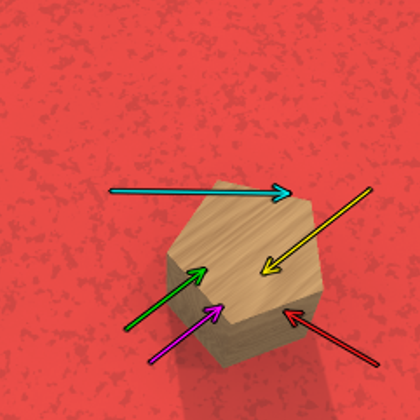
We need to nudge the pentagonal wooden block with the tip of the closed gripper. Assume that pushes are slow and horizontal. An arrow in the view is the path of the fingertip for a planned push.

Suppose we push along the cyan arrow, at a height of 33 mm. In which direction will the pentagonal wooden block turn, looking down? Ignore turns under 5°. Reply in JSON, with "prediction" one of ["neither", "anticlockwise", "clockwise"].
{"prediction": "clockwise"}
